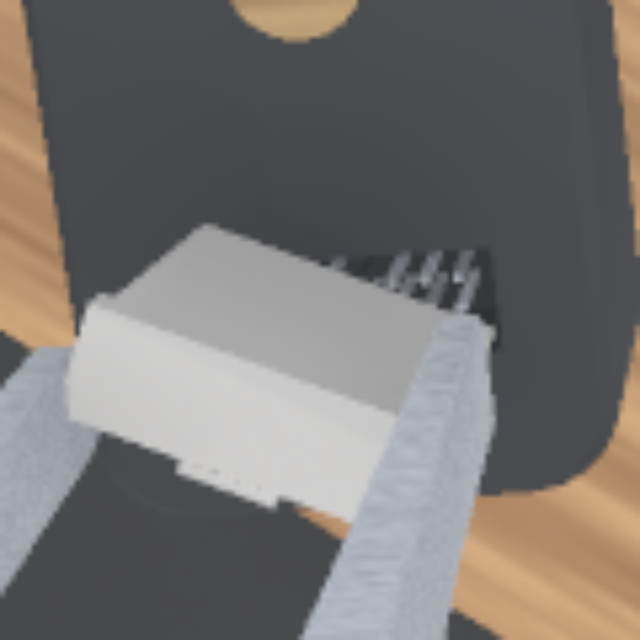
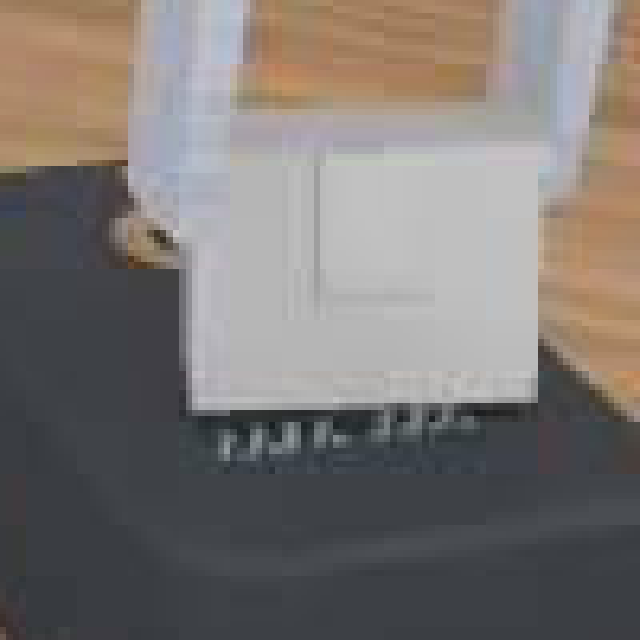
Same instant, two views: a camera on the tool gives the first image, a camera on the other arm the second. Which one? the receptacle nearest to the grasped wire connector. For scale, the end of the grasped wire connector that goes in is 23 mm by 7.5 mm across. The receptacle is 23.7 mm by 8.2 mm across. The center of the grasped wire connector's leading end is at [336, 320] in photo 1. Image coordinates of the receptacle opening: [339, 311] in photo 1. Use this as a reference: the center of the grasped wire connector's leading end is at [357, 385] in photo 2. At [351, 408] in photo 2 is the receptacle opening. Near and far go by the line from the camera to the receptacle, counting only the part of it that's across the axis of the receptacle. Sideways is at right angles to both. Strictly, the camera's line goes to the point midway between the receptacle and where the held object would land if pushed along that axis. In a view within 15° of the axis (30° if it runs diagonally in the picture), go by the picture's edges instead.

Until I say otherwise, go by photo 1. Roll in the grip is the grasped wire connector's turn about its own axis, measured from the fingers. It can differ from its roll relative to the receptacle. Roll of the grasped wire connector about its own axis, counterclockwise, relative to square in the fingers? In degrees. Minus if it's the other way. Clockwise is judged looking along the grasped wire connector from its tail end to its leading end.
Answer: -23
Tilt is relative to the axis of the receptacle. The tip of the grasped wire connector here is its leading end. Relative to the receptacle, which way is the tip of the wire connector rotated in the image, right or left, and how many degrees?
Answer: Right, 7 degrees
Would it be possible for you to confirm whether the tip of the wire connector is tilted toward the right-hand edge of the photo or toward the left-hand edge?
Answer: It is tilted toward the right-hand edge.
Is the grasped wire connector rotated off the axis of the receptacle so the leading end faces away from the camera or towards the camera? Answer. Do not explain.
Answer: away
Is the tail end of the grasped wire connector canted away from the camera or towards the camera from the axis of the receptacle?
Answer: towards
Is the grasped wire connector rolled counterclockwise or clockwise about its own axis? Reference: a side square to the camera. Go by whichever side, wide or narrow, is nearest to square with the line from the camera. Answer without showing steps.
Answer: counterclockwise
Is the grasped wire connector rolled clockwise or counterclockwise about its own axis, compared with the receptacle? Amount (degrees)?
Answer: clockwise, 23°
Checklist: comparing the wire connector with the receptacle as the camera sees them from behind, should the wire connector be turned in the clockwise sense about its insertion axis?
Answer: No
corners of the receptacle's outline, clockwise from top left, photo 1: [174, 271], [490, 248], [503, 350], [189, 373]
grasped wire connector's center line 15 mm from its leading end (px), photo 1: [264, 400]
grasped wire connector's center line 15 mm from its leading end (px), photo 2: [359, 178]
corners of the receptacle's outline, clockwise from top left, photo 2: [168, 400], [468, 360], [530, 416], [224, 460]
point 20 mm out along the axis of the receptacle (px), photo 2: [392, 139]
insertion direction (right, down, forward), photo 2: [-0.11, 0.93, 0.35]
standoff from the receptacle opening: 1.7 mm
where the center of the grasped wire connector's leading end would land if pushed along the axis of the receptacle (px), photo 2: [353, 407]
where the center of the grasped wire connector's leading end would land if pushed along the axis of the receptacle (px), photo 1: [341, 310]
